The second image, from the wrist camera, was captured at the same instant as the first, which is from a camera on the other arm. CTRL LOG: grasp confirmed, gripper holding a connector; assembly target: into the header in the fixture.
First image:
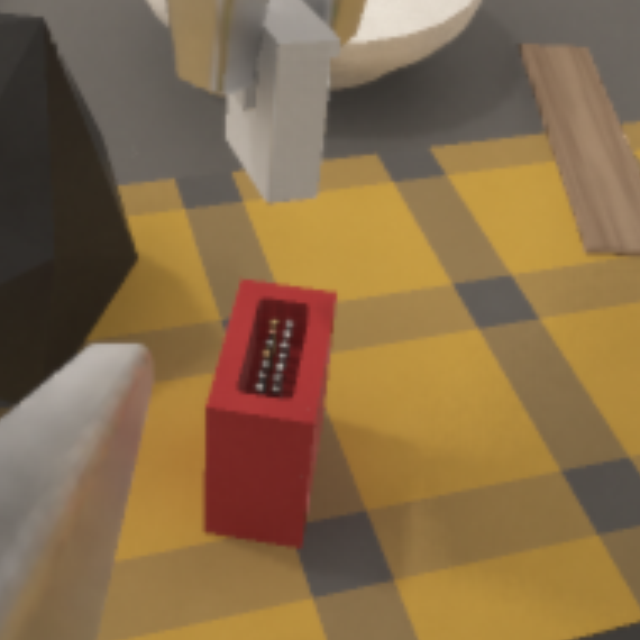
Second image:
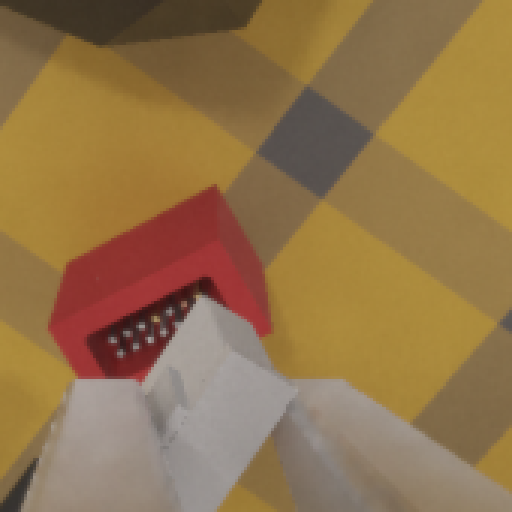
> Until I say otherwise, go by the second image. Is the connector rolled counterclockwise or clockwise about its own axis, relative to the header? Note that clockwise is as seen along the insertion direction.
counterclockwise
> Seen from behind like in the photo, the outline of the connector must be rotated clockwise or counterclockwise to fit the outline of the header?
clockwise
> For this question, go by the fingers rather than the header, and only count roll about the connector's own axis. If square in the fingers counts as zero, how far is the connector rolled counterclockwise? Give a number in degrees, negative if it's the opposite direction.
-32
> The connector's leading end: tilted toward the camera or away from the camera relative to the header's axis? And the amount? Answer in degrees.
away, 4°
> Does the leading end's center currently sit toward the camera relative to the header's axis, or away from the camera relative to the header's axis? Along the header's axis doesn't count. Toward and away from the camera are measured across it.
toward
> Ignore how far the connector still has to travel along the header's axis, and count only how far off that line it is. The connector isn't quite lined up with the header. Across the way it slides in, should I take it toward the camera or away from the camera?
away
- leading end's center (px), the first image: (269, 167)
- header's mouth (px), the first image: (275, 346)
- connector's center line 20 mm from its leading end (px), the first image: (281, 11)
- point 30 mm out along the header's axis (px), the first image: (287, 160)
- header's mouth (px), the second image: (159, 330)
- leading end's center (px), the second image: (182, 376)
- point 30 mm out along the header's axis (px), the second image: (151, 441)
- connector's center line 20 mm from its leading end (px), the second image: (206, 455)
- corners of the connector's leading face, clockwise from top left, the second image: (201, 293), (254, 325), (164, 457), (111, 427)
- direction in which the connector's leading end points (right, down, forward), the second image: [0.00, -0.21, 0.98]
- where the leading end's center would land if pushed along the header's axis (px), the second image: (184, 293)
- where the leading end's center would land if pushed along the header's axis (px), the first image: (261, 316)
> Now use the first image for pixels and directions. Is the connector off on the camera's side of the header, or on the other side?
the other side
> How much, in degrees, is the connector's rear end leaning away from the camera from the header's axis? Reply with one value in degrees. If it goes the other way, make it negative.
8
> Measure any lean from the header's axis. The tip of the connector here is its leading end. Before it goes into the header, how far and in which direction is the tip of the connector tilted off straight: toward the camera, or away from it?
8° toward the camera
